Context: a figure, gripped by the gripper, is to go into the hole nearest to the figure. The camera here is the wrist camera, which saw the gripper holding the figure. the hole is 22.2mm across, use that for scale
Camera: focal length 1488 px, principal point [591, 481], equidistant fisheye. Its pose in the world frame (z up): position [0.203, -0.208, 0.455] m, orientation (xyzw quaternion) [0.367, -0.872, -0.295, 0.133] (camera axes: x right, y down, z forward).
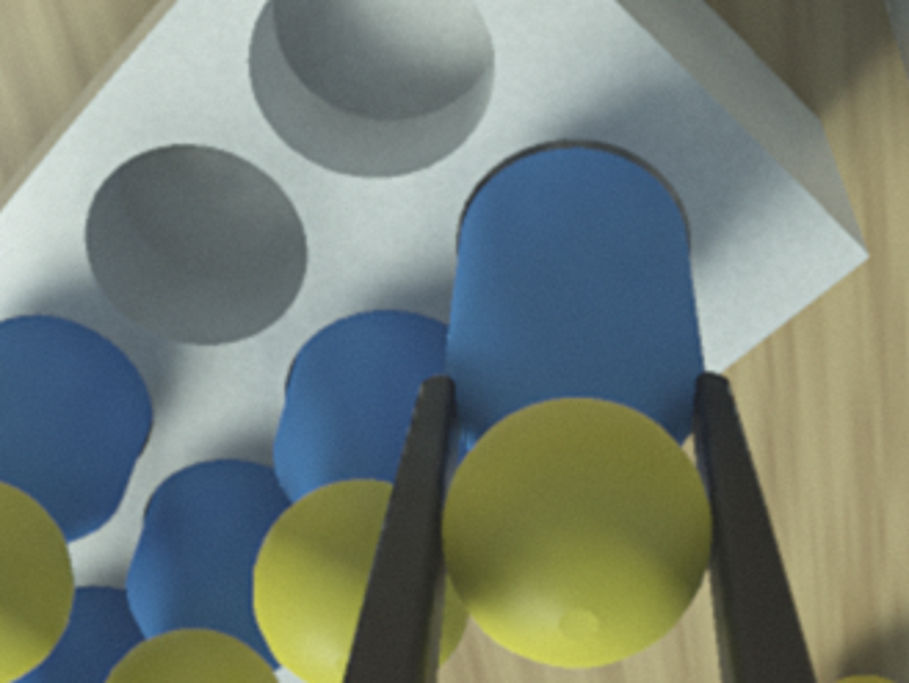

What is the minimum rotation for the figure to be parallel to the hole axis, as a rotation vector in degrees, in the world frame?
[0, 0, 0]
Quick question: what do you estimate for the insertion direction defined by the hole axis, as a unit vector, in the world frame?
[0.00, 0.00, -1.00]
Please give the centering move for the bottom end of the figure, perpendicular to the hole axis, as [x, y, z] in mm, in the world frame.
[-0.2, 0.1, 0.0]
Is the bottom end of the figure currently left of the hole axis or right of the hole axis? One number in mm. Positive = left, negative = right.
0.0
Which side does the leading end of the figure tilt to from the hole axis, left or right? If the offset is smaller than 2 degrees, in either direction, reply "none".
none
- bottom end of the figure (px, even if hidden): [573, 249]
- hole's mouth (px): [573, 245]
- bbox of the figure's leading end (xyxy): [465, 151, 681, 339]
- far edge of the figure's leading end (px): [574, 340]
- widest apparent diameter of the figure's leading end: 216 px
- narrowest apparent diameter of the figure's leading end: 188 px
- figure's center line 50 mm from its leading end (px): [578, 616]
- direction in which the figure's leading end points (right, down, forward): [-0.02, -0.61, 0.79]
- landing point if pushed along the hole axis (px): [573, 243]
